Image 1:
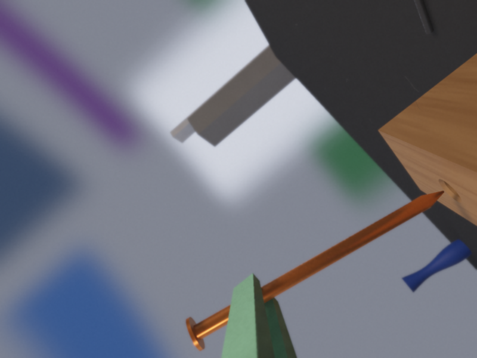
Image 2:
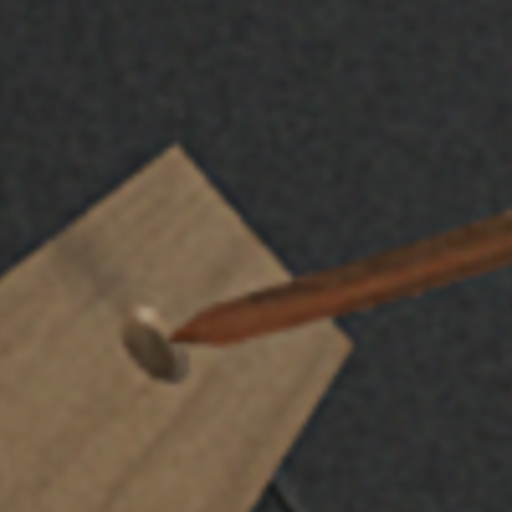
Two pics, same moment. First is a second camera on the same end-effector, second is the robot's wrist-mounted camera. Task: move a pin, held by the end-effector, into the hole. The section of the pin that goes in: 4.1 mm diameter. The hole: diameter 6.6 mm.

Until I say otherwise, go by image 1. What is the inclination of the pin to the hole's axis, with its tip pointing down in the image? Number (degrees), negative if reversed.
5

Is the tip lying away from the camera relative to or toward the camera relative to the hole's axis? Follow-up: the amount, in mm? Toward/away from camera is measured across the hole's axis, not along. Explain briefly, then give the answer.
Image 1: tip at (443, 191), hole at (449, 190)
Image 2: tip at (170, 338), hole at (154, 344)
Let g be the gap along the axis, d the offset away from image 1's camera, and s the offset downward in image 1
s ≈ -0.8 mm
In image 1 it looks 1.4 mm out along the axis: 0.97 g + 0.23 d = 1.4
In image 2 it looks 0.5 mm across the axis (down is positive): -0.67 d - 0.74 s = 0.5
Solving: g = 1.4 mm, d = 0.1 mm
So: 0.1 mm away

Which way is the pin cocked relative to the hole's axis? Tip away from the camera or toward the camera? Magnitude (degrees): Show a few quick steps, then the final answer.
If it were straight, the pin would be seen about 77° from end-on
It's seen about 60° from end-on
Its back end leans 77 - 60 = 17° toward the camera, so its tip points away from the camera
So: 17° away
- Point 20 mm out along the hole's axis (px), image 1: (390, 232)
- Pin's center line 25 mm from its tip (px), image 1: (369, 233)
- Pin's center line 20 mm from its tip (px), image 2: (333, 292)
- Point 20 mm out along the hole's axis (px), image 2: (297, 233)
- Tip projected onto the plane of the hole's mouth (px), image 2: (161, 345)
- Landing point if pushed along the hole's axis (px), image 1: (447, 188)
